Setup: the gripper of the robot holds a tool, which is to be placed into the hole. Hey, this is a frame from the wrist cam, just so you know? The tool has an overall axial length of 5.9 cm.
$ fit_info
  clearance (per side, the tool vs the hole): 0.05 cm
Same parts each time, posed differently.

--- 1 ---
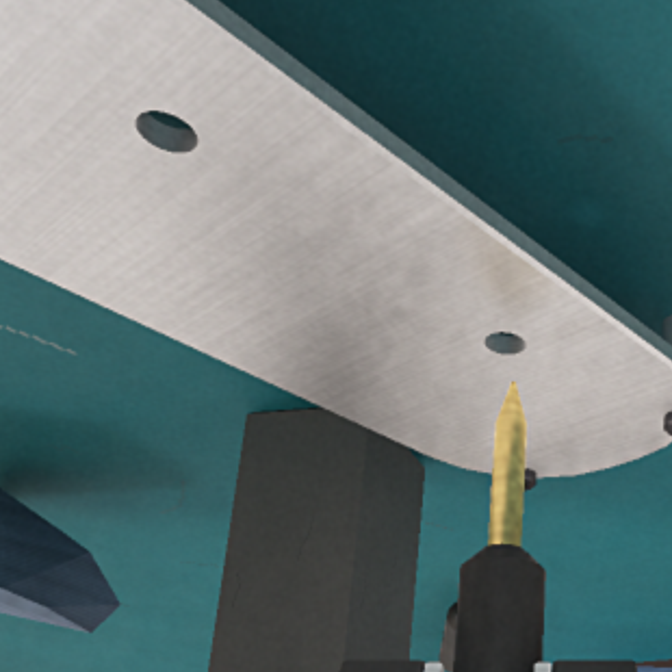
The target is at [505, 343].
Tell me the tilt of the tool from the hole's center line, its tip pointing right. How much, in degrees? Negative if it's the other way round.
0
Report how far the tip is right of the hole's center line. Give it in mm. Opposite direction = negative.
+1.0
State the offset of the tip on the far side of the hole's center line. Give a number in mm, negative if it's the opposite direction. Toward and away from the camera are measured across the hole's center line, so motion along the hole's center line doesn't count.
+0.4
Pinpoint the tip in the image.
[513, 382]

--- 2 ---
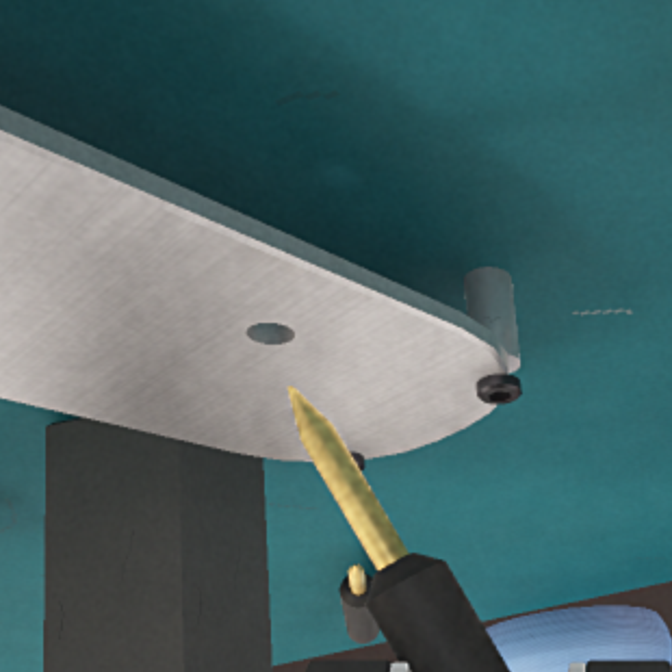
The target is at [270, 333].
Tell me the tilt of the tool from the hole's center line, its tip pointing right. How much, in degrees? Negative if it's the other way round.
-26
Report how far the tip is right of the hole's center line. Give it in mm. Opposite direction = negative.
+1.3
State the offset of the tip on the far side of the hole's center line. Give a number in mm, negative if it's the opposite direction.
-2.7
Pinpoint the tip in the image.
[289, 386]

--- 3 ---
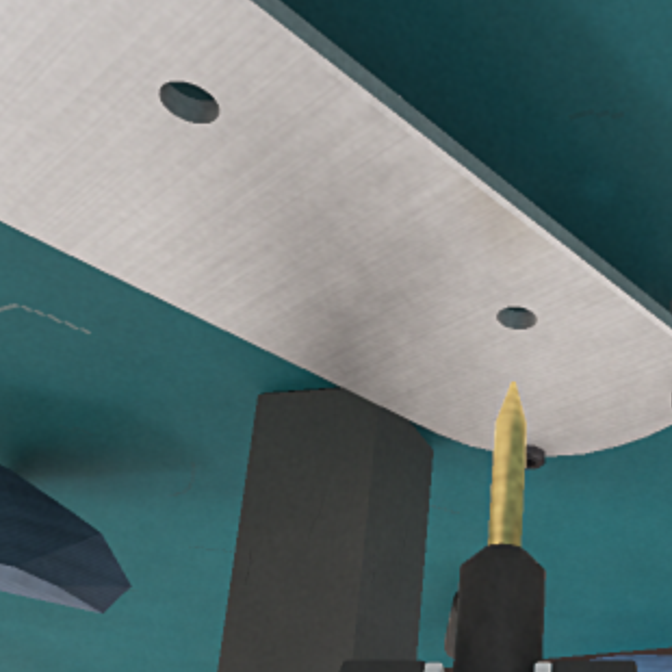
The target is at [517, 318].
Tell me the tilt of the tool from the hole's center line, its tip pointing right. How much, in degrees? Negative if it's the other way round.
0
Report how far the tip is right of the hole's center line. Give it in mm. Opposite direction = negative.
0.0
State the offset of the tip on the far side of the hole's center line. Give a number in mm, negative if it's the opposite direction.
0.0
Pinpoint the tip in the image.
[513, 382]

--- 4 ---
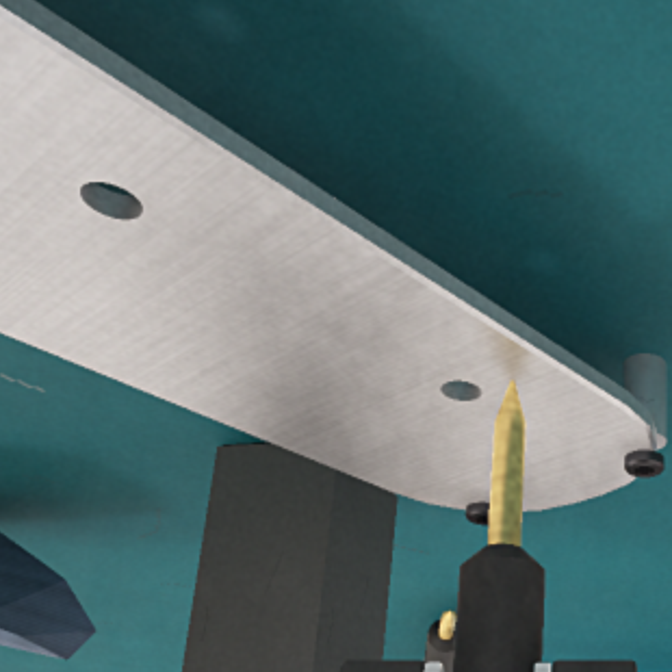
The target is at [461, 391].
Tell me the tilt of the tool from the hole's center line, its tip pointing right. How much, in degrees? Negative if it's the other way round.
0
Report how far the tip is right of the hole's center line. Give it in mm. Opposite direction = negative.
+4.8
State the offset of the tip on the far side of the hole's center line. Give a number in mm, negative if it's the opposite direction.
-3.1
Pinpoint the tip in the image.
[512, 381]

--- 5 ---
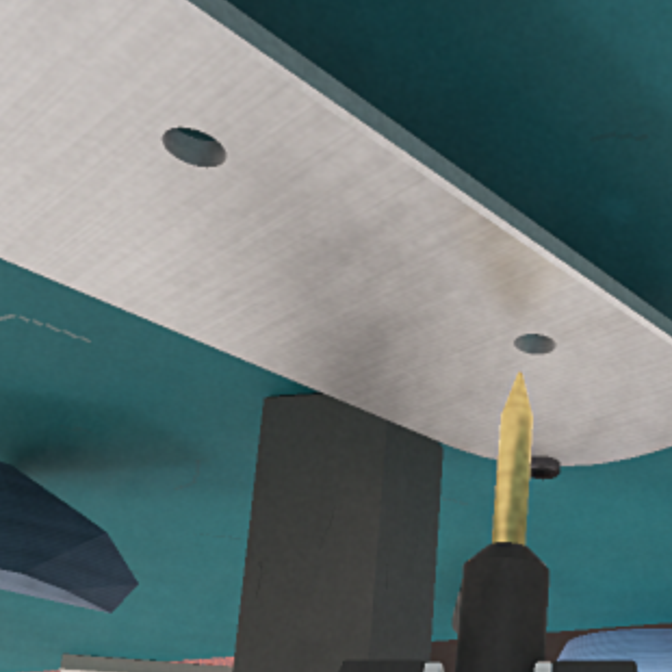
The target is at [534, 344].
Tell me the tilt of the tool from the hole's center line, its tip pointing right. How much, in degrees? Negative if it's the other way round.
+1
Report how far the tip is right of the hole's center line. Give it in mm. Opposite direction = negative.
-1.3
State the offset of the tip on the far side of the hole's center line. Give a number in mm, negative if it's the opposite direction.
+0.3
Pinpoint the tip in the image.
[520, 373]

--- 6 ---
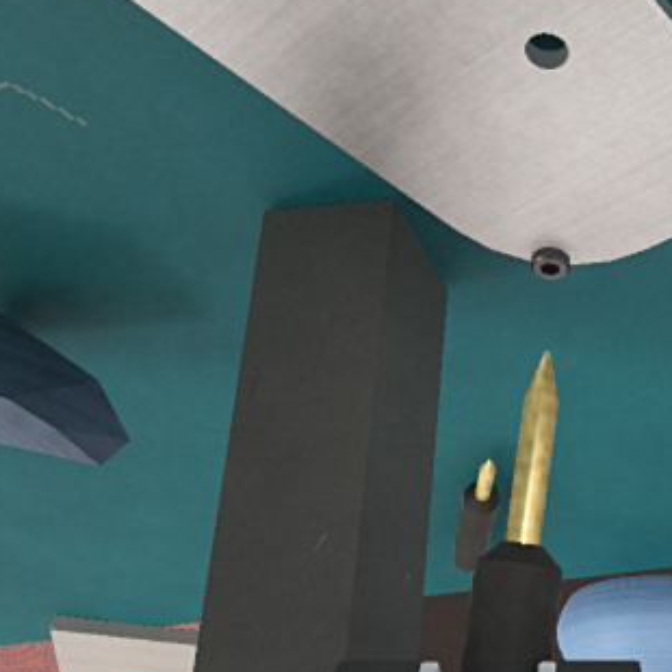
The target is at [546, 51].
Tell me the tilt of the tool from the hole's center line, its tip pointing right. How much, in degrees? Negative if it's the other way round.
+5
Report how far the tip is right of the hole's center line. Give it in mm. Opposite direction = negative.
+1.3
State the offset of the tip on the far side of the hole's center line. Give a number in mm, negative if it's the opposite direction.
+6.2
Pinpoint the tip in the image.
[547, 351]

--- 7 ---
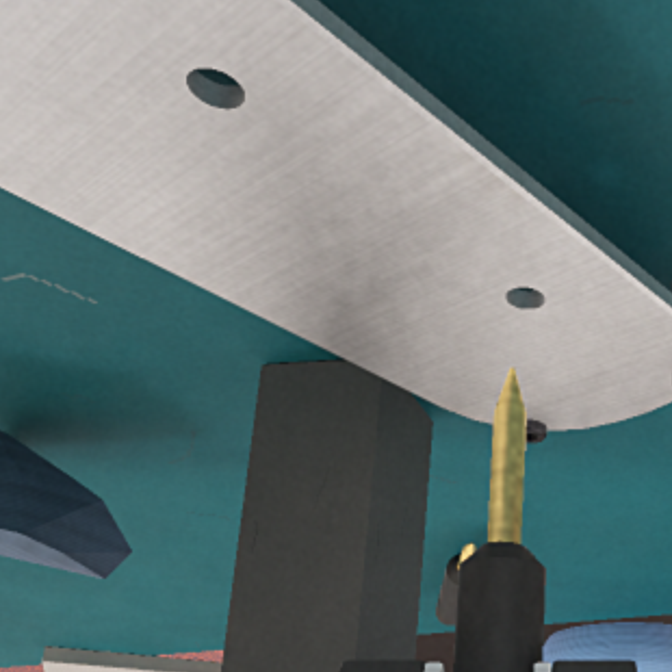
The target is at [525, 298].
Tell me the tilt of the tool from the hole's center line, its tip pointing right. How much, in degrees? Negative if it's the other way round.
0
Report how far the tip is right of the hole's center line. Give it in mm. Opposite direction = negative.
-0.9
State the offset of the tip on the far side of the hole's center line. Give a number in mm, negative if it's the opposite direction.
-4.7
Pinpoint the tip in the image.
[512, 368]

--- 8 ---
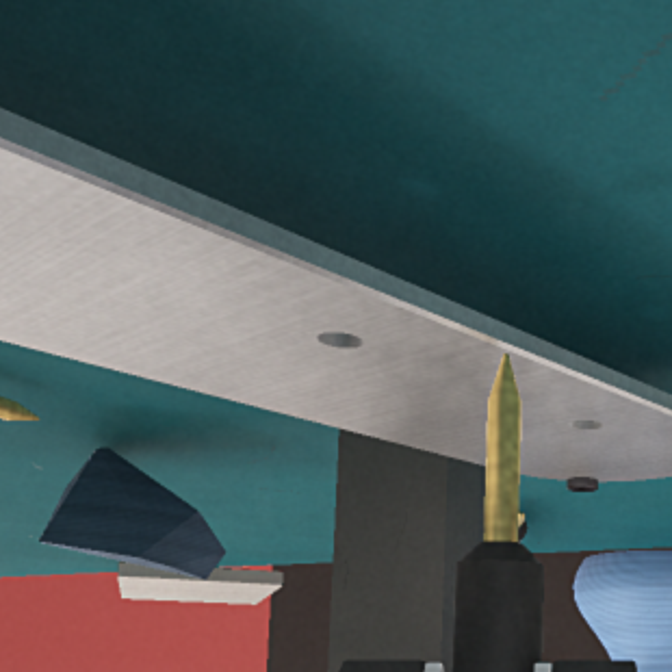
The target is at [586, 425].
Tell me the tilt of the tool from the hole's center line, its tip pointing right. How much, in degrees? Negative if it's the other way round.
0
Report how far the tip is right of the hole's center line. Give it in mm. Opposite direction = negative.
-8.2
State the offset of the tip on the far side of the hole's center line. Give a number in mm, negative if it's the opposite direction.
-25.2
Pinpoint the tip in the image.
[506, 354]
